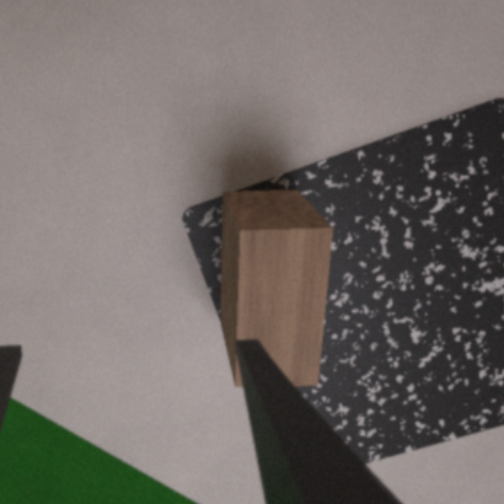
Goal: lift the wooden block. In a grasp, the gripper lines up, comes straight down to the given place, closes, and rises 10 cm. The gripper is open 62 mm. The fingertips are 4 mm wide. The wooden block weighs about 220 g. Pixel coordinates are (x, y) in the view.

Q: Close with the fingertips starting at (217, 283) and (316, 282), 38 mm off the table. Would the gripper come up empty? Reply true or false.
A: false
